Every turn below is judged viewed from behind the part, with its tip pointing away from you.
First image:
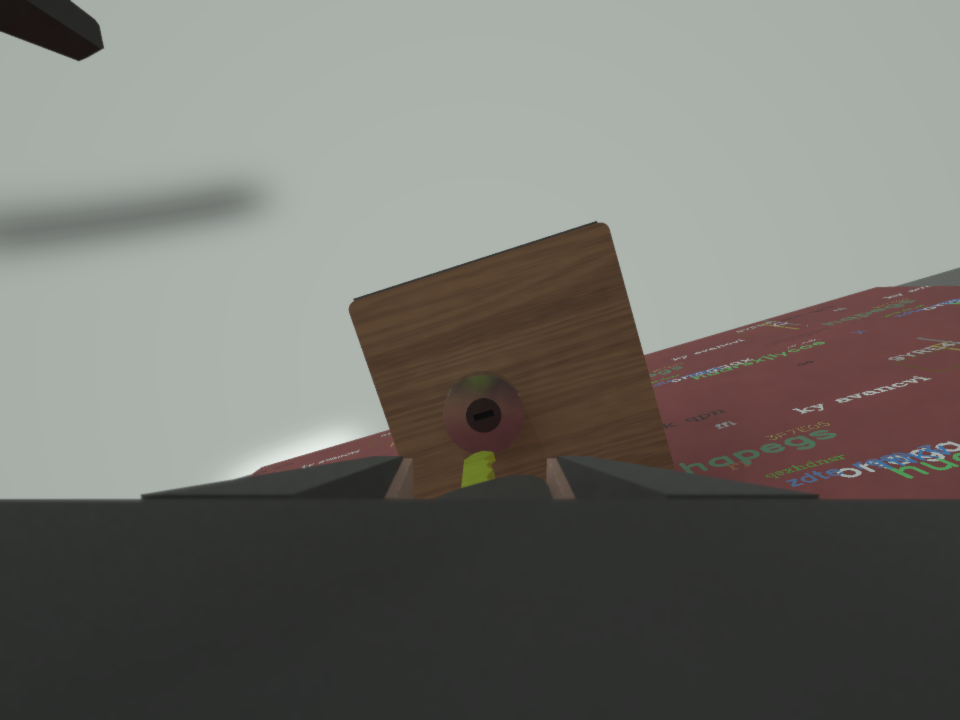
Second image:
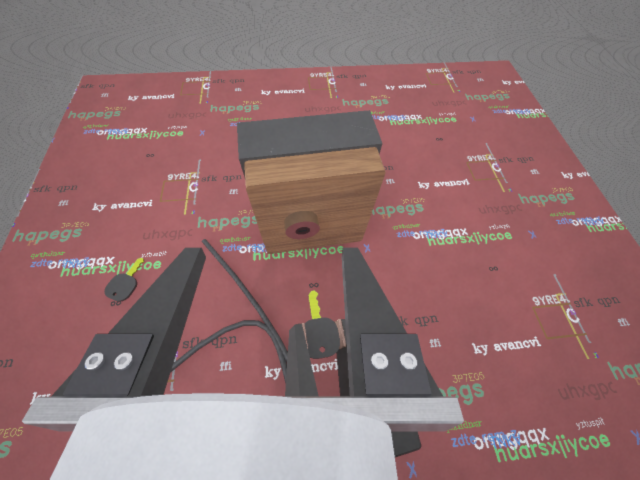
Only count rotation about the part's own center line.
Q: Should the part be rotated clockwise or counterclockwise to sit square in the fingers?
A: clockwise
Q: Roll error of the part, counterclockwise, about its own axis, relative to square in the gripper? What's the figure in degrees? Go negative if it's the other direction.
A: +16
